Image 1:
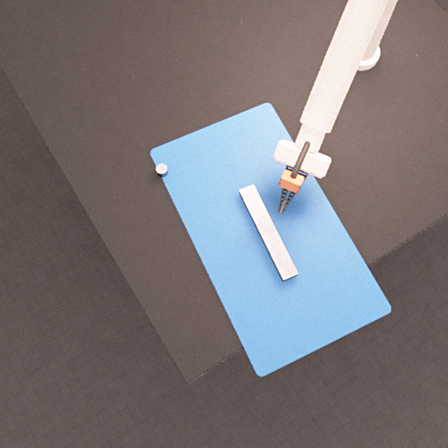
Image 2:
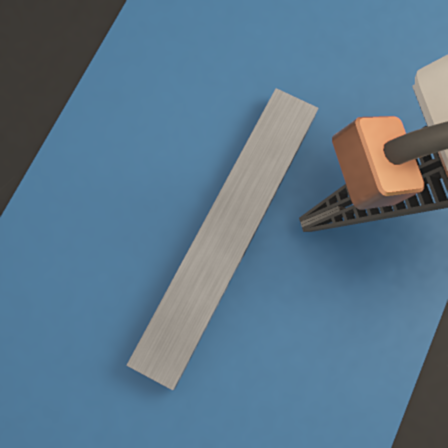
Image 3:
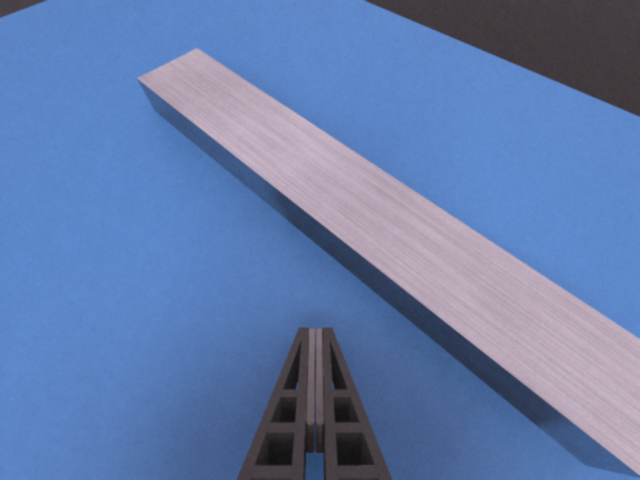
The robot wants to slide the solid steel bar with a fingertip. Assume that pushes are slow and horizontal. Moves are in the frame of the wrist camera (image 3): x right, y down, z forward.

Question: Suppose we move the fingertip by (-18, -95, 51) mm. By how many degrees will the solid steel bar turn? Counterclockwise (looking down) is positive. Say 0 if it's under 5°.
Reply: -17

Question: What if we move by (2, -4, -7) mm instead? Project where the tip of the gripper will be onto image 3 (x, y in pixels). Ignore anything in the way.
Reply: (322, 334)

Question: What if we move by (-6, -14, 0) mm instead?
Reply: (295, 297)

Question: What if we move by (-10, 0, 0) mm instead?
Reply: (285, 340)

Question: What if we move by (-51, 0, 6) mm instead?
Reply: (167, 335)
